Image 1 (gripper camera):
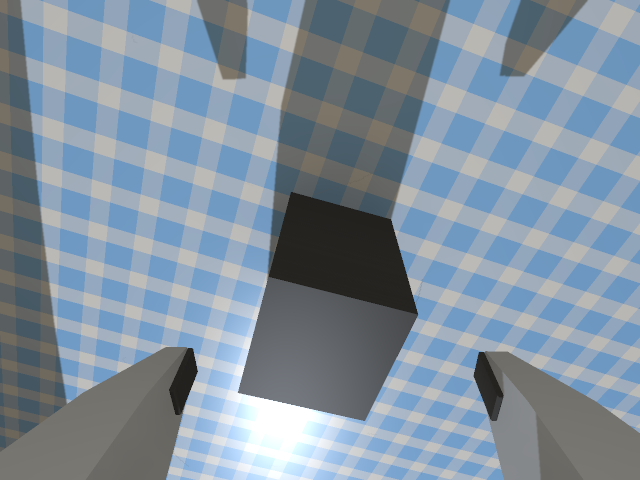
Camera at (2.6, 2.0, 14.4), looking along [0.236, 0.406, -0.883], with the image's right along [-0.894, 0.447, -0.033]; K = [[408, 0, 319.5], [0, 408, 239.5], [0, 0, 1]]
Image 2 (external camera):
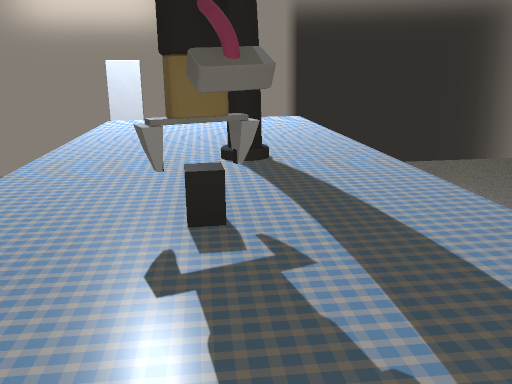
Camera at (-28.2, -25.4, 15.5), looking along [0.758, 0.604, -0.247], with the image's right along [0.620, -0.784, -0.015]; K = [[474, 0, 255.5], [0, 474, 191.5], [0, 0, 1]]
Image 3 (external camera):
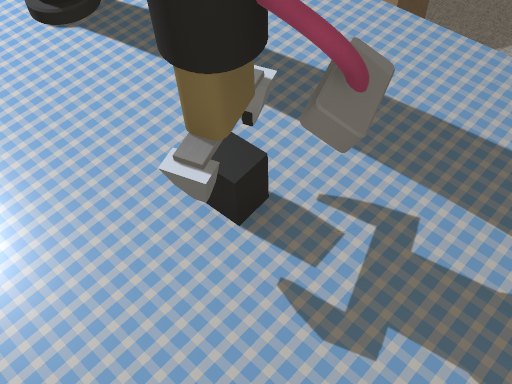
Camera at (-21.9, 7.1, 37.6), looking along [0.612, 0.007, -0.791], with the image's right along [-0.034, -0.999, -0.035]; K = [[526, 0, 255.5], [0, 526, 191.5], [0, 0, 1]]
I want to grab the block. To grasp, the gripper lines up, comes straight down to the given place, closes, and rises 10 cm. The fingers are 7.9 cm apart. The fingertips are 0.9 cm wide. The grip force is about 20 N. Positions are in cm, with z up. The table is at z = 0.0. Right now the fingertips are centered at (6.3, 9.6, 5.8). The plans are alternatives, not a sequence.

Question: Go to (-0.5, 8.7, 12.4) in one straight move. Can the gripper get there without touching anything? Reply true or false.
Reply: true

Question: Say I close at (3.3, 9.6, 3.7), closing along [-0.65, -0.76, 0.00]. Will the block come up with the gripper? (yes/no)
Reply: no

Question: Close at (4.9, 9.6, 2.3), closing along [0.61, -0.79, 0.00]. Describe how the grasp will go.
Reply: It's held firmly, and lifts cleanly.

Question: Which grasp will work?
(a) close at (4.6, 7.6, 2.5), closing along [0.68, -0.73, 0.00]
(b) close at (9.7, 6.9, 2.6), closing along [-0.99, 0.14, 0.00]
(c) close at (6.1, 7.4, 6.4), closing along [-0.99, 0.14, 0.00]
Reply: (a)

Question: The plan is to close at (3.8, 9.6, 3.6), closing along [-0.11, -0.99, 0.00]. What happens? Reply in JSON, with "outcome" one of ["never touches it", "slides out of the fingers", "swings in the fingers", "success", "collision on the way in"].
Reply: {"outcome": "slides out of the fingers"}

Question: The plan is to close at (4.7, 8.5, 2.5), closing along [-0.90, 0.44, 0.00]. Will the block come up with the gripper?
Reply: Yes

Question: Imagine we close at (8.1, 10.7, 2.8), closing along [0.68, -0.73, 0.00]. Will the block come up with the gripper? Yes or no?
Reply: Yes

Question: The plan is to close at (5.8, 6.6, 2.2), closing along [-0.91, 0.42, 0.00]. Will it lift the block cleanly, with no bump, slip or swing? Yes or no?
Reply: Yes

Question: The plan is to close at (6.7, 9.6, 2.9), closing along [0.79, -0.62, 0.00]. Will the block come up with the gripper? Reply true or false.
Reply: true
